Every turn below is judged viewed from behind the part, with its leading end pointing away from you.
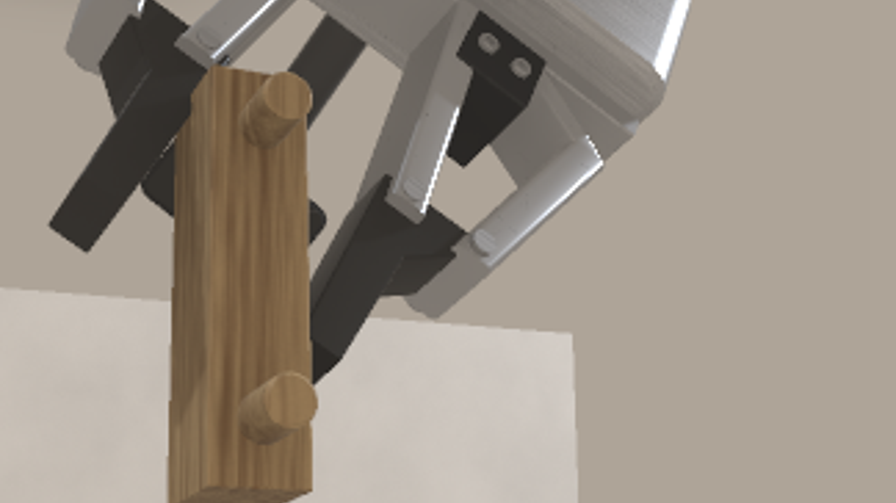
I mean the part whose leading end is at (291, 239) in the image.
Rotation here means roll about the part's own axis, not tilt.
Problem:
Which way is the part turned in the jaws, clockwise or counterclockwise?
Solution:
clockwise
